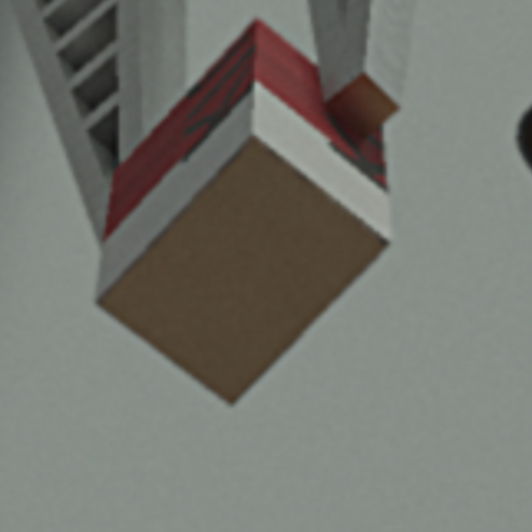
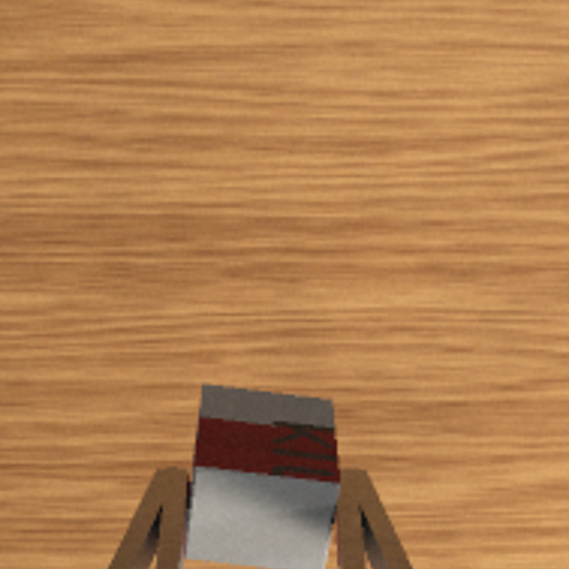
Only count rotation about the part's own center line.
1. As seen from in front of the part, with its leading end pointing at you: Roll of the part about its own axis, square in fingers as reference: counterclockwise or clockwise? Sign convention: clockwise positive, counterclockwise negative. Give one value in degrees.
-7
